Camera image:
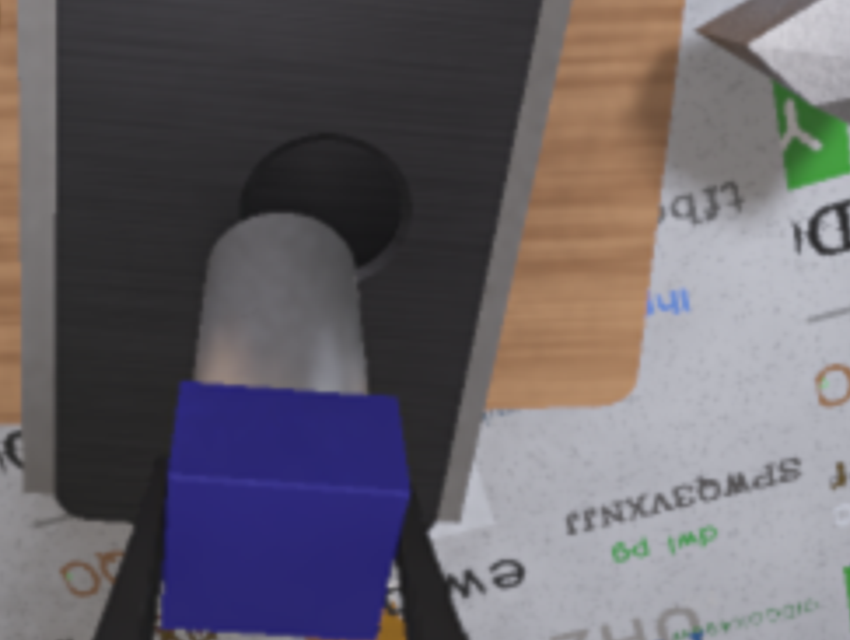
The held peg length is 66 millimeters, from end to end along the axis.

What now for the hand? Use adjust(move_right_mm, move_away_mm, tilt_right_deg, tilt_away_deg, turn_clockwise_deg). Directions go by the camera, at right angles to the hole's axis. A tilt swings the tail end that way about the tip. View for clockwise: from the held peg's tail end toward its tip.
adjust(9.5, -12.7, 1, -6, 0)

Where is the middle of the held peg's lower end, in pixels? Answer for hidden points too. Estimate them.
(281, 275)

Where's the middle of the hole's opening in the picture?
(325, 213)

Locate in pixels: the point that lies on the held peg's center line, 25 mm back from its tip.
(280, 361)

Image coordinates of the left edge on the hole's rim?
(249, 216)

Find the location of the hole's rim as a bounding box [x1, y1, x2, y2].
[249, 143, 402, 279]

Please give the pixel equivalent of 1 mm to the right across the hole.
5.0

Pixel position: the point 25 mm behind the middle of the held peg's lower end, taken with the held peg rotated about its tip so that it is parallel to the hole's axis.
(281, 349)

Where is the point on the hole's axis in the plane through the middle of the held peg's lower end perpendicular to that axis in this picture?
(325, 217)

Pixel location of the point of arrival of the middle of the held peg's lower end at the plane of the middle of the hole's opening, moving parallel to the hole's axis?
(281, 270)

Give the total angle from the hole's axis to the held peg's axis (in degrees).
6

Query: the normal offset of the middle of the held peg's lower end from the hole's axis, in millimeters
15.8
